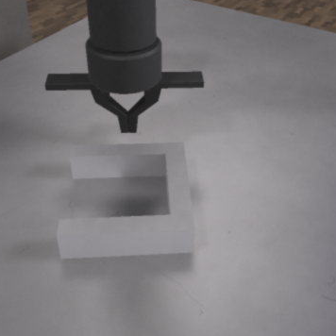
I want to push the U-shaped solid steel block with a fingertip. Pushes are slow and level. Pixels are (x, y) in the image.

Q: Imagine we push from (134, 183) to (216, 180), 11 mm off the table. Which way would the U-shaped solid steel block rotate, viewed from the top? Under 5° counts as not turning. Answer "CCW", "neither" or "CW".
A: CW

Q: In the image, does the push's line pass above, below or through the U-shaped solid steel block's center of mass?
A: Above it

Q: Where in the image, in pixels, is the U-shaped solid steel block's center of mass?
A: (142, 194)

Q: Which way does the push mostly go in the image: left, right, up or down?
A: right
